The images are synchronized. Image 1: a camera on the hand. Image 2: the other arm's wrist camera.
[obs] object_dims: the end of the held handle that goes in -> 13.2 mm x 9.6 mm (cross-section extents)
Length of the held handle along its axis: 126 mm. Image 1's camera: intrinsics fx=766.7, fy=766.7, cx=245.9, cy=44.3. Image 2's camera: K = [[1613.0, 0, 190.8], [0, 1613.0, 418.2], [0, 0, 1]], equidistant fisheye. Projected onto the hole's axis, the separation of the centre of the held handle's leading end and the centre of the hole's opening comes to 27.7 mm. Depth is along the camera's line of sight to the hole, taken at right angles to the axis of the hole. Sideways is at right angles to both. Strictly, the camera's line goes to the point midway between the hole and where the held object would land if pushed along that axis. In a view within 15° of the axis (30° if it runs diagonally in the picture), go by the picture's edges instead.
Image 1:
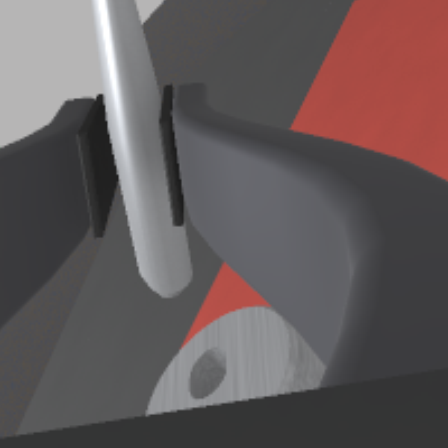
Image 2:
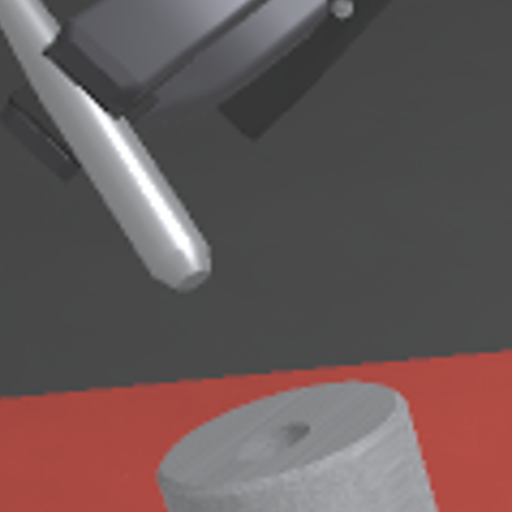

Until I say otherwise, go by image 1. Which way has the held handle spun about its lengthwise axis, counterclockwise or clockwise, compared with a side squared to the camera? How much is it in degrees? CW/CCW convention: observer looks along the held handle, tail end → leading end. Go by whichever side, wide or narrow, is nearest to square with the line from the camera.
counterclockwise, 21.2°
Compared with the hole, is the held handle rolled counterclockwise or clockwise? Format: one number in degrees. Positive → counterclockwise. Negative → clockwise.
28.1
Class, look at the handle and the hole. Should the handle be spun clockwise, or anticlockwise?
clockwise
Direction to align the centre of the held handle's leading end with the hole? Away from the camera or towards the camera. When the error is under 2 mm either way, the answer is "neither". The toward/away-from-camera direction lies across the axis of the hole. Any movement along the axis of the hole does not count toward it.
away
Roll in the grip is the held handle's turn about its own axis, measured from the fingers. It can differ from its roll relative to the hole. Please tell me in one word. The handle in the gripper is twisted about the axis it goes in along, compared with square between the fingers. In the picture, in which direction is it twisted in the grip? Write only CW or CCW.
CCW
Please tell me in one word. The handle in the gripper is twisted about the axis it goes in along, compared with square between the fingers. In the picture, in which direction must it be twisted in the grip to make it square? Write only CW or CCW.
CW
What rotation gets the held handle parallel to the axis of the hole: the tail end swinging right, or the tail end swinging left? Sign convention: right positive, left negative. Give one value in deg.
-20.9
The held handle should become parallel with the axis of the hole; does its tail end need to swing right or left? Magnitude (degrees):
left, 20.9°
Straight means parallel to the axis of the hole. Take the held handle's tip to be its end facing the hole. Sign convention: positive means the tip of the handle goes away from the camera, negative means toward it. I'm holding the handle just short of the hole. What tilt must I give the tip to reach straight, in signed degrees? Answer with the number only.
-24.5
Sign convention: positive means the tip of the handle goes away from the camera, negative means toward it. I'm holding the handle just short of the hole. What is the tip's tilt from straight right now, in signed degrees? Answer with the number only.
24.5
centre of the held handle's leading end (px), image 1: (168, 284)
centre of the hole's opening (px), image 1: (208, 372)
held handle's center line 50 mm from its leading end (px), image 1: (130, 91)
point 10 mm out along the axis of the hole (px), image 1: (181, 345)
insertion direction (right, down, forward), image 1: [0.58, 0.75, 0.31]
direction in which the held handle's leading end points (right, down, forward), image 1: [0.08, 0.86, 0.50]
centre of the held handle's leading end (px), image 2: (193, 280)
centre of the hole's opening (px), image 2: (273, 442)
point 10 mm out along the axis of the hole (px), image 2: (255, 386)
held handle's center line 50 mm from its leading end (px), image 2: (45, 51)
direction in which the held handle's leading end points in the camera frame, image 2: [0.52, 0.83, -0.21]
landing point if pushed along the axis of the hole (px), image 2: (242, 432)
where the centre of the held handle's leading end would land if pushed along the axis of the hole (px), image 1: (243, 364)
